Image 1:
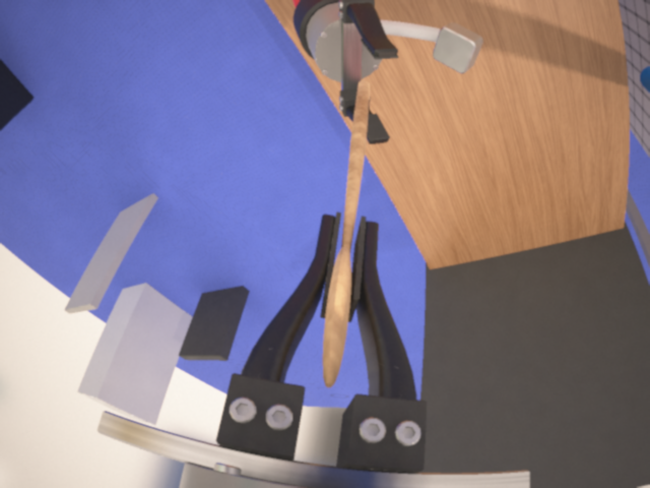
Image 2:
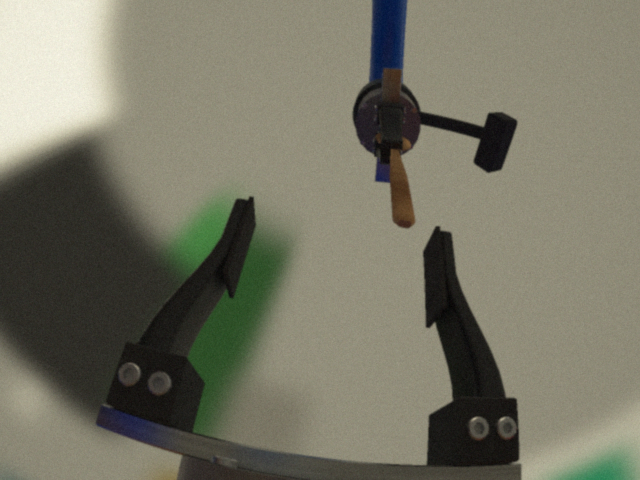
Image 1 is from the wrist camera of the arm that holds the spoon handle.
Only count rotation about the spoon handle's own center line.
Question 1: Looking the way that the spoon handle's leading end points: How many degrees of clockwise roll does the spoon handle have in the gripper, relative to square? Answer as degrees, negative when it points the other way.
-8
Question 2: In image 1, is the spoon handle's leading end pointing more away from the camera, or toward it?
away
